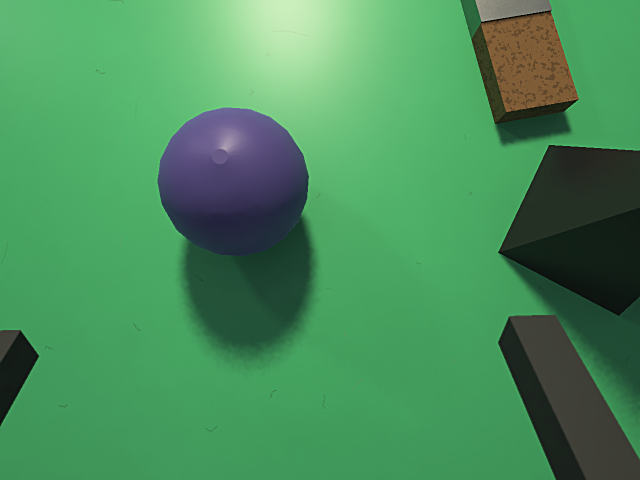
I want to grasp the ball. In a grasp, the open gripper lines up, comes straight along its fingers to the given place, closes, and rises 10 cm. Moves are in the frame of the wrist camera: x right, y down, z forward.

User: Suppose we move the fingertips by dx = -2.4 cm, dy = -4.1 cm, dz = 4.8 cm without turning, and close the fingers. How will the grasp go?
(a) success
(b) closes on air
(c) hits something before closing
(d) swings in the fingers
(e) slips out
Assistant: e
